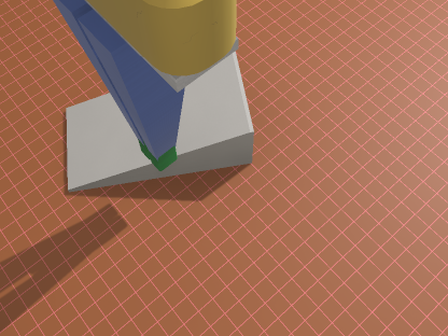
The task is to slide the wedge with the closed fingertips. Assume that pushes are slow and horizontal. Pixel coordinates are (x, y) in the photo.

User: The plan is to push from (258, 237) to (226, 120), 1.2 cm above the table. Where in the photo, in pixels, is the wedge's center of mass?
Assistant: (179, 121)

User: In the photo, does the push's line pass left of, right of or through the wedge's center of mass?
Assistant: Right of it

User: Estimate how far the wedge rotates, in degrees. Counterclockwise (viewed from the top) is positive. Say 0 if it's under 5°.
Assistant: 28
